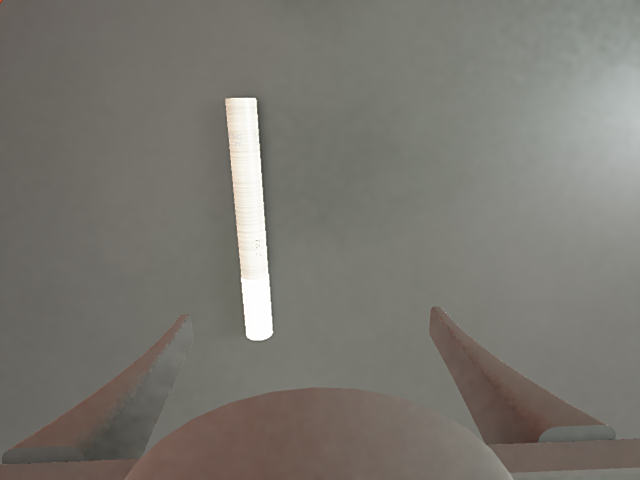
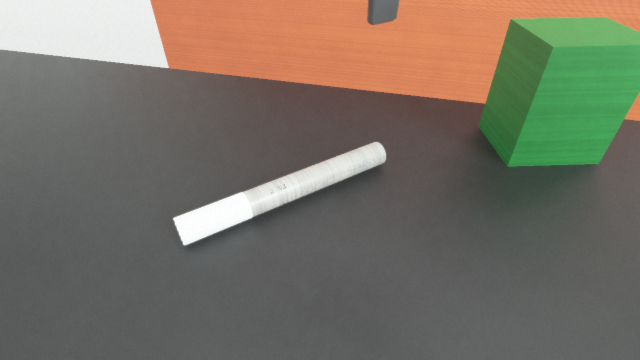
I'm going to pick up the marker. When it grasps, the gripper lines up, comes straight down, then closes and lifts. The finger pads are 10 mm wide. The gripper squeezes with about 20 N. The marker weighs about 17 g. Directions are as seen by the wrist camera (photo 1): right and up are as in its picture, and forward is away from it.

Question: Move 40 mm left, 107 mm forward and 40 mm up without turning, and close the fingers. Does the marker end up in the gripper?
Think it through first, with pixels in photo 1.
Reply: Open fingertips: (184, 215) and (307, 212)
Their height above the table: 8 mm
Way in: clear.
The fingers overlap it by 8 mm from their tips.
Width at the pads: 15 mm
Once gripped, the pads press on it about 5° from head-on.
Weight: about 17 g
Center of mass: (251, 227), 8 mm horizontally from the middle of where it's gripped
The pads can hold that.
Answer: Yes.

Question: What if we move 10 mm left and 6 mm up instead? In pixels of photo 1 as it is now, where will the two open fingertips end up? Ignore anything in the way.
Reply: (159, 306) and (397, 299)

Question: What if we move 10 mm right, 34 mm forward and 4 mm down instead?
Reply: (249, 318) and (431, 312)

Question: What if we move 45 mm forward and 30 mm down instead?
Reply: (229, 374) and (398, 368)

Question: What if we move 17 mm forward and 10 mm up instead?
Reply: (209, 287) and (415, 281)

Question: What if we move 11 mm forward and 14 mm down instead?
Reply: (203, 364) and (420, 356)

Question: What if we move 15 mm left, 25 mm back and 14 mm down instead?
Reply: (90, 416) and (398, 405)
